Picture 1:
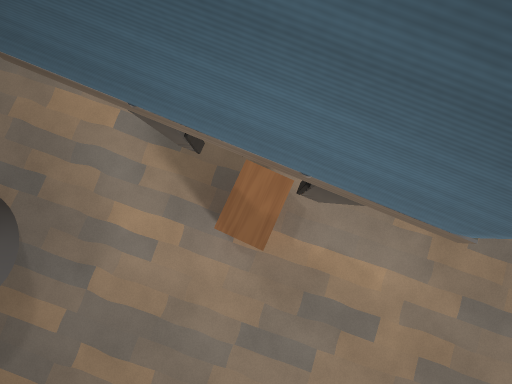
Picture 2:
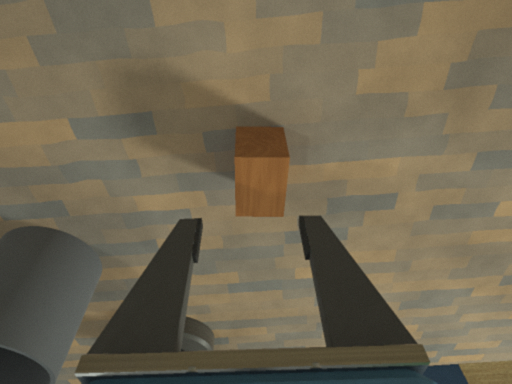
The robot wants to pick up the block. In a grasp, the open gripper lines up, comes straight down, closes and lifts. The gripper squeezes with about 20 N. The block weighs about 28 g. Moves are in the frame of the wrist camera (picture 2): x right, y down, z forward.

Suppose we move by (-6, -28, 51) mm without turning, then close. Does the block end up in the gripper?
No.

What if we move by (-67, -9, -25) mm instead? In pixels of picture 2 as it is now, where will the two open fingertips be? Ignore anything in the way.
(21, 205) and (136, 202)

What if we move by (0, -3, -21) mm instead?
(194, 219) and (305, 216)
